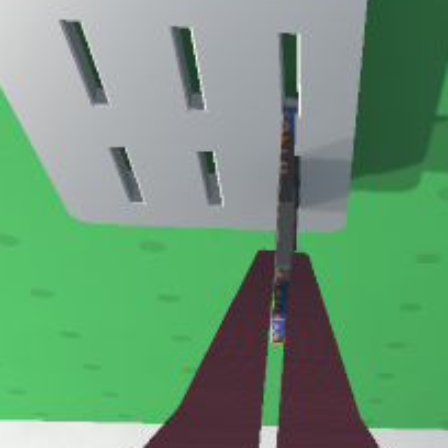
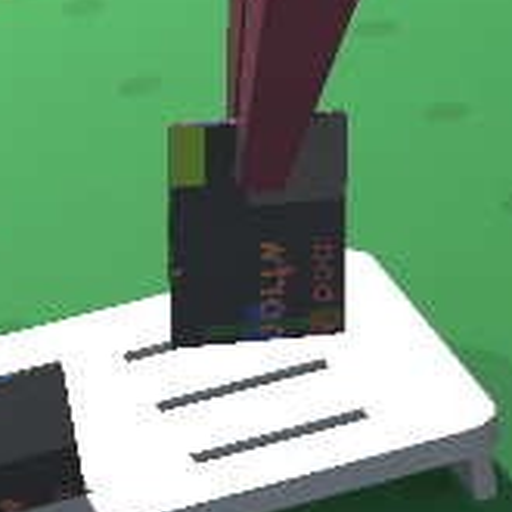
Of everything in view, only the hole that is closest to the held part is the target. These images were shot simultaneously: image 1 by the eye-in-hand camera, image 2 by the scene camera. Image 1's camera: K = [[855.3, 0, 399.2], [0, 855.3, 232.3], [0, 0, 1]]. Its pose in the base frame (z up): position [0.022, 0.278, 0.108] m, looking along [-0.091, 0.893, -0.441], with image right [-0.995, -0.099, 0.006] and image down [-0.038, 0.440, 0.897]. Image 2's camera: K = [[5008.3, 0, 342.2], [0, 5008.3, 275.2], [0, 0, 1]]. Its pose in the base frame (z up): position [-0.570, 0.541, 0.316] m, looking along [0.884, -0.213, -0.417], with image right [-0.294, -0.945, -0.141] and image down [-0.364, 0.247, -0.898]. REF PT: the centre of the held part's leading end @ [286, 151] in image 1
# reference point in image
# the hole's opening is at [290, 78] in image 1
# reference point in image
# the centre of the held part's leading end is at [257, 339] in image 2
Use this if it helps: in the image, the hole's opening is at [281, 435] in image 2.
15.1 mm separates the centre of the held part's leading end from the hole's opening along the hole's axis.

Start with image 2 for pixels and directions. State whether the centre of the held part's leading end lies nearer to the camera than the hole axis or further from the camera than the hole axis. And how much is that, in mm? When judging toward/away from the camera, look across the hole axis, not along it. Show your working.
Image 2: leading end at [257, 339], hole at [281, 435]
Image 1: leading end at [286, 151], hole at [290, 78]
Let g be the gap along the axis, d the offset away from image 2's camera, and s the offset to the right in image 2
s ≈ -1.1 mm
In image 2 it looks 13.4 mm out along the axis: 0.9 g + 0.44 d = 13.4
In image 1 it looks 0.1 mm across the axis (right is positive): -0.99 d + 0.16 s = 0.1
Solving: g = 15.0 mm, d = -0.3 mm
=> Nearer, 0.3 mm

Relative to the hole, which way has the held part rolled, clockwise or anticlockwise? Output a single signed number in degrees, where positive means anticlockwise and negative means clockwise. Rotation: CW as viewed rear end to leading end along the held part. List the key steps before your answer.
Across its leading end, its midline runs from [170, 347] to [343, 331]
Matched to the hole, that would run from [171, 349] to [342, 328]
So it's rolled about 3° clockwise
=> -3

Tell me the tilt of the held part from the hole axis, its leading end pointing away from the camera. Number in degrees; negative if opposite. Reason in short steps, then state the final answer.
Leading end at [257, 339]
20 mm back along its center line: [257, 202]
If it were straight, that would be at [235, 205]
The difference has a component of 0.6 px further from the camera
At about 3.01 px/mm, that's 0.6 / 3.01 = 0.2 mm
Its rear end leans asin(0.2 / 20) = 1° that way, so its leading end points nearer to the camera
=> -1

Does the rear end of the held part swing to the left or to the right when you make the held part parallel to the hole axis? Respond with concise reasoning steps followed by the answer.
Leading end at [257, 339]
20 mm back along its center line: [257, 202]
If it were straight, that would be at [235, 205]
The difference has a component of 22.5 px to the right
At about 7.49 px/mm, that's 22.5 / 7.49 = 3.0 mm
Its rear end leans asin(3.0 / 20) = 9° that way, so its leading end points to the left
=> Left

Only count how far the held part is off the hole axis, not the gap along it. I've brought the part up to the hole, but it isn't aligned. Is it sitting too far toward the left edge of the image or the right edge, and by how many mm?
The left edge, 1.1 mm

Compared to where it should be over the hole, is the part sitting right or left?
left

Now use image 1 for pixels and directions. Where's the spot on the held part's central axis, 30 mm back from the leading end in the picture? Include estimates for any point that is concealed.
[280, 297]

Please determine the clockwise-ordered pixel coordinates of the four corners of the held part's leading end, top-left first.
[283, 104], [296, 105], [289, 192], [277, 192]

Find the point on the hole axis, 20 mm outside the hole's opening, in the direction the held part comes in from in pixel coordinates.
[284, 172]

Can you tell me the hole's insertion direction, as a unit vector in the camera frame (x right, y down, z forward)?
[-0.01, -0.90, 0.44]

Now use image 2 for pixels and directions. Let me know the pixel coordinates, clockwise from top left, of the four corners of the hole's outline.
[192, 454], [363, 408], [369, 416], [198, 462]

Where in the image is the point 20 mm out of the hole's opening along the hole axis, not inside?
[259, 304]

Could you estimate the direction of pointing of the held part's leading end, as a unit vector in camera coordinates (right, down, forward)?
[-0.01, 0.92, 0.40]

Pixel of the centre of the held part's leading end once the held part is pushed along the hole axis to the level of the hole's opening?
[273, 438]

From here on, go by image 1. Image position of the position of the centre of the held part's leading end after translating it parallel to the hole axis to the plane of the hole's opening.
[290, 82]
